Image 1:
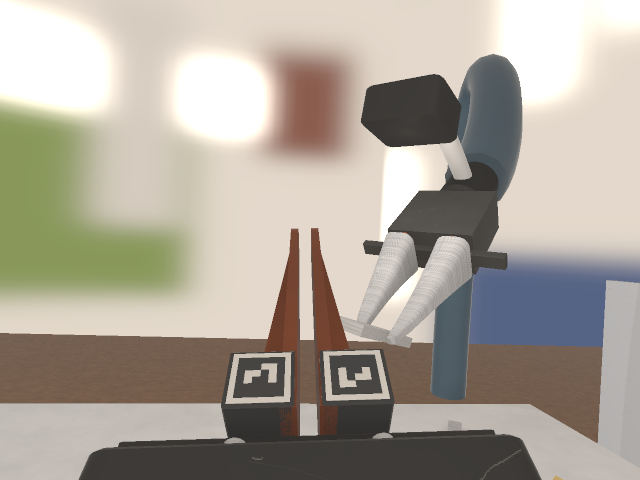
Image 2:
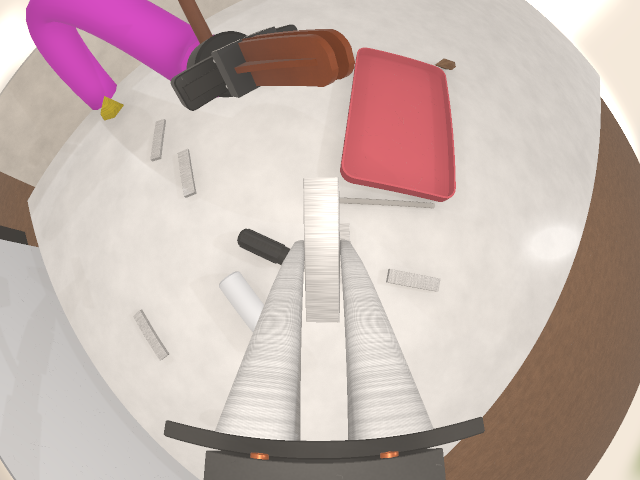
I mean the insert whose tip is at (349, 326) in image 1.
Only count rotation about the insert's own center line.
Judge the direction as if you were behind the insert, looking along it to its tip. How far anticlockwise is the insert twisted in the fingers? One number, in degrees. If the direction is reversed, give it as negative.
6
